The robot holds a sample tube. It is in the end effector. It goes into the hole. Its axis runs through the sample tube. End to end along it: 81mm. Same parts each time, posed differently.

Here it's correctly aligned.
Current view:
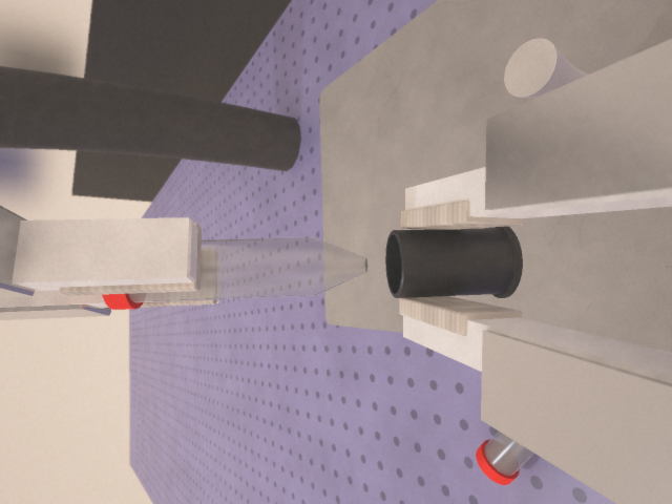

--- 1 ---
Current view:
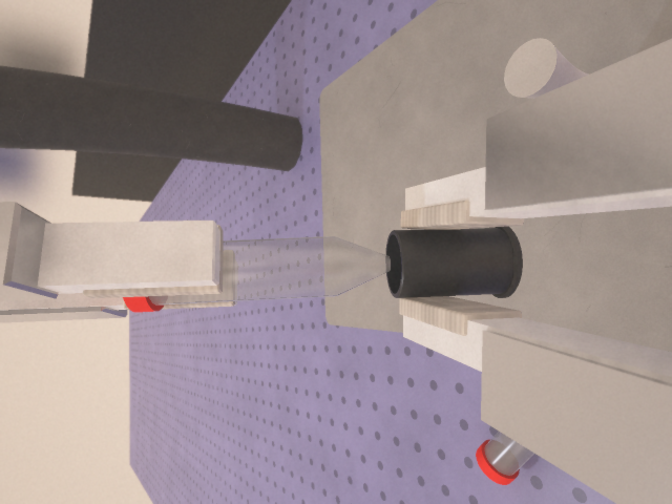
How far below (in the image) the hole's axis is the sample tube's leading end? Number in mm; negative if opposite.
-0.2
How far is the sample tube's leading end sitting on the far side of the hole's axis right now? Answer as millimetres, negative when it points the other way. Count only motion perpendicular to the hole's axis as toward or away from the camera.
-6.3
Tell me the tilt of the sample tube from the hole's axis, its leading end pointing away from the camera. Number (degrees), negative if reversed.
-4
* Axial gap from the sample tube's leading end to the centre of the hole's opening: 3.0 mm

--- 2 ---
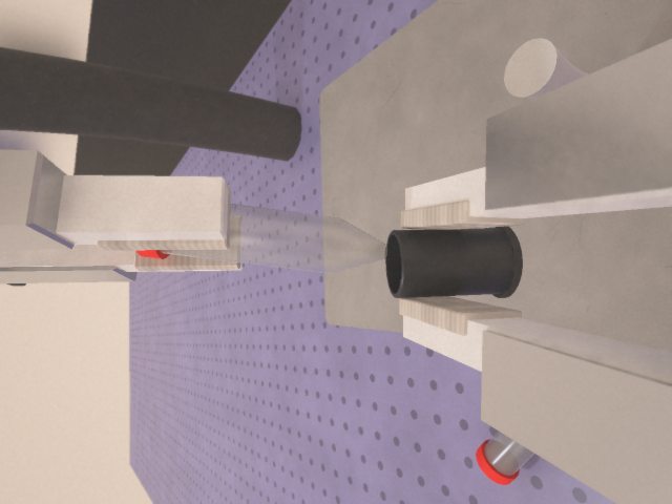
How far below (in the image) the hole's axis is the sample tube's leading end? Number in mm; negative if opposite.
-4.3
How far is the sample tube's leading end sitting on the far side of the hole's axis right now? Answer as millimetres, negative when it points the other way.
1.6
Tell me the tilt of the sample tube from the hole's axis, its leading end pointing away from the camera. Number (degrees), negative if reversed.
-3
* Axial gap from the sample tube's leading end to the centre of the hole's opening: 2.0 mm

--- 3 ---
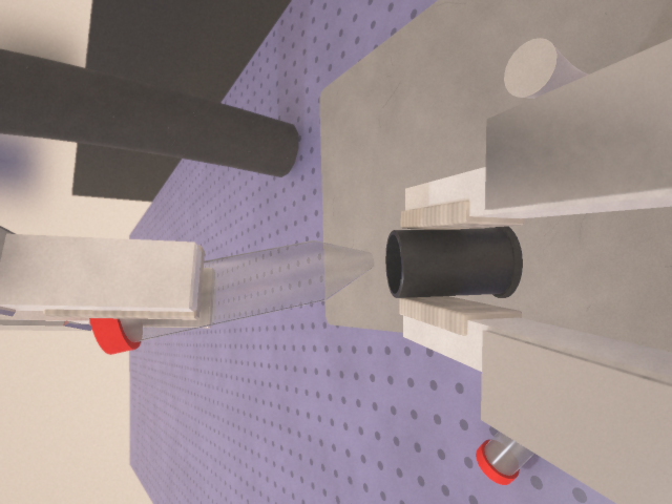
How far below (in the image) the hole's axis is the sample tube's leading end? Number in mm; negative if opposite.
-1.7
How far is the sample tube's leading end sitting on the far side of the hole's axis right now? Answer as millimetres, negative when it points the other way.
-6.5
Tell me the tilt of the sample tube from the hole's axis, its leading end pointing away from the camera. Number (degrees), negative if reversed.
4
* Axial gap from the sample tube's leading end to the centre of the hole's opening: 8.8 mm

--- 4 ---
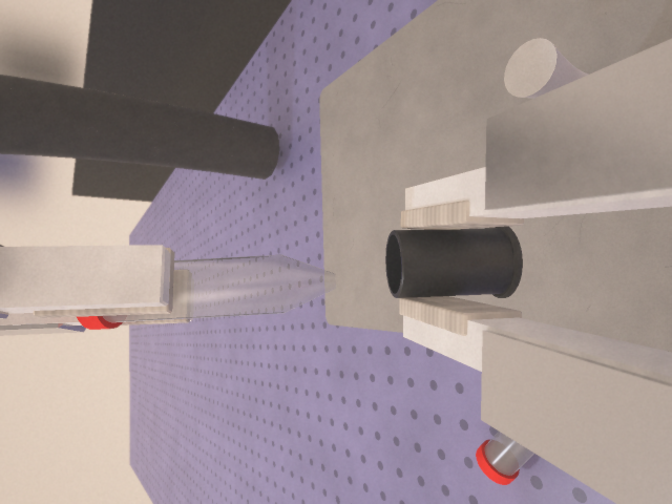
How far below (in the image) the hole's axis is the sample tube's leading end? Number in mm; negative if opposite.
5.0
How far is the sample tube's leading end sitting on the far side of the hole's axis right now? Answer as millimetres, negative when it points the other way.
-2.1
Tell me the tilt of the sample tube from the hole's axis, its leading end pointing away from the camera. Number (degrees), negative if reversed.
-8
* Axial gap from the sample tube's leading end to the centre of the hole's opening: 20.4 mm

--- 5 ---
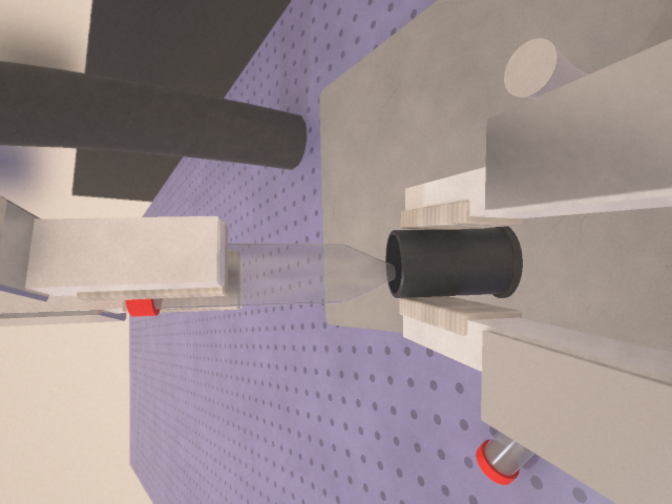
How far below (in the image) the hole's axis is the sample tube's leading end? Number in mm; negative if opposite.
2.8
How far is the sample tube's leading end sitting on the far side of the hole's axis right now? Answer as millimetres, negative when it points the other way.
-0.8
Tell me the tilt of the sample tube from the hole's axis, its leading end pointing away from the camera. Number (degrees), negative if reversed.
8
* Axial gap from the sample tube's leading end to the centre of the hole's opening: 0.5 mm

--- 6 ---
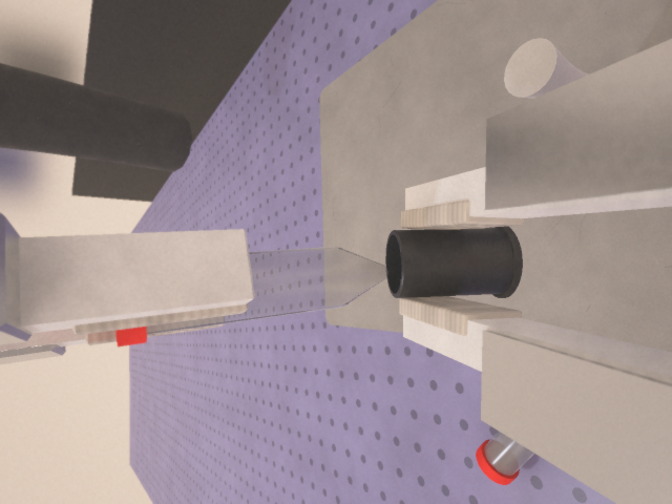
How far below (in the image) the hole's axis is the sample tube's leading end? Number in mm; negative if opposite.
2.6
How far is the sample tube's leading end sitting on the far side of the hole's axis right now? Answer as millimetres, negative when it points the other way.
-0.6
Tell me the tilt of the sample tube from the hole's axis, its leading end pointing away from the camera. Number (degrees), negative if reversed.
21
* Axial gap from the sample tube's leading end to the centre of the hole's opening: 3.6 mm
